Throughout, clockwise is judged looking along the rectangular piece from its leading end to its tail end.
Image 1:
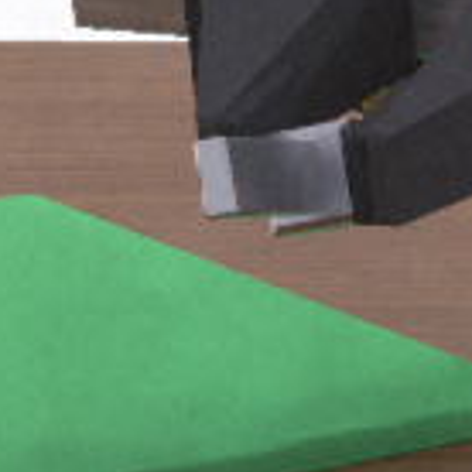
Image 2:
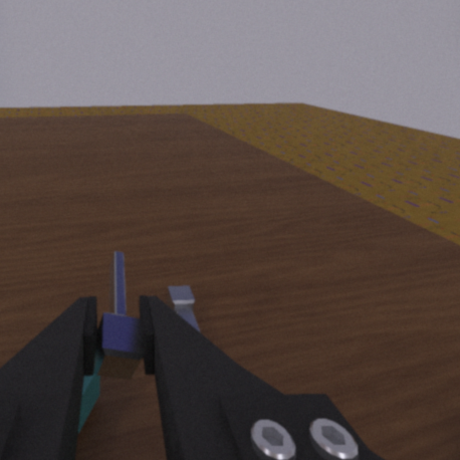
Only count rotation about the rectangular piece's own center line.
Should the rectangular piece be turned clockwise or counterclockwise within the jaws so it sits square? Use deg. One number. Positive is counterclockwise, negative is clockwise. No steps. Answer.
-16
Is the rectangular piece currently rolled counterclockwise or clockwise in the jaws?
counterclockwise
